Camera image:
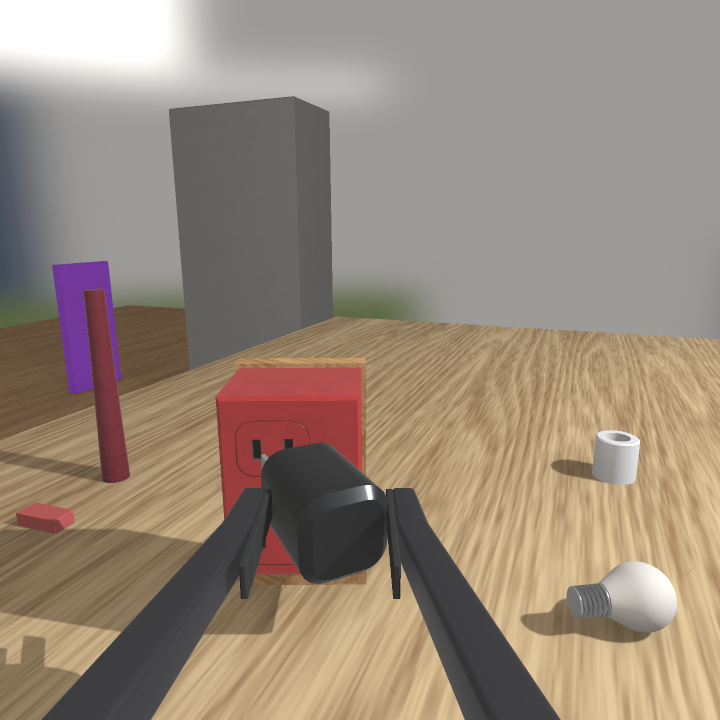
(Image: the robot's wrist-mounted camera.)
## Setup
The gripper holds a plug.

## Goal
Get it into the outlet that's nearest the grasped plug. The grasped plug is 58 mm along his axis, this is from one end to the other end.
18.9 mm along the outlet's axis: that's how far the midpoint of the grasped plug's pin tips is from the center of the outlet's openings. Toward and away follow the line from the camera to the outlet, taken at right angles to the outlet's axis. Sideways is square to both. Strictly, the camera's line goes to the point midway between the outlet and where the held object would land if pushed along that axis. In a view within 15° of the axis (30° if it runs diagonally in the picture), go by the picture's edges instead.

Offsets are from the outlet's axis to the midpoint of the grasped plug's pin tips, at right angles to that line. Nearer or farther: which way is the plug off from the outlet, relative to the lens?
Nearer

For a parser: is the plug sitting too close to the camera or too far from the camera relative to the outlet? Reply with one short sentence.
It is too close to the camera.

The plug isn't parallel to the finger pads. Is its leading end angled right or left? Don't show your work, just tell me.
Left

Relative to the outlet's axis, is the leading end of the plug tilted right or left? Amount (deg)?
Left, 25 degrees

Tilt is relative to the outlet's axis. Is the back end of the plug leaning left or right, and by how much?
Right, 25°

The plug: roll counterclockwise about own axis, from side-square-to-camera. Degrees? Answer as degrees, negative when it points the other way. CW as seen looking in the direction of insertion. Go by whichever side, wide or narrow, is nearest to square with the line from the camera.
-34
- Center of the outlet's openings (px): (272, 449)
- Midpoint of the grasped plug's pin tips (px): (280, 458)
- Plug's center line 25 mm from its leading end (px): (305, 488)
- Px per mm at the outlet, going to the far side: 2.4
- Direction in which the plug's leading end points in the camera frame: [-0.45, -0.22, 0.87]
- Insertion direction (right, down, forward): [0.00, -0.24, 0.97]
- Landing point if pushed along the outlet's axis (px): (287, 439)
